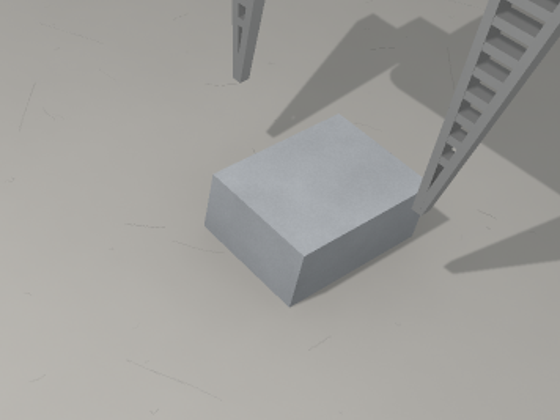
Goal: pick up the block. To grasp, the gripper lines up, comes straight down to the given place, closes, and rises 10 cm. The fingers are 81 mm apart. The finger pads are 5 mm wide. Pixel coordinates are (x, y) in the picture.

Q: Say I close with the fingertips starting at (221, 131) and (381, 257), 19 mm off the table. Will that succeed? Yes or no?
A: Yes
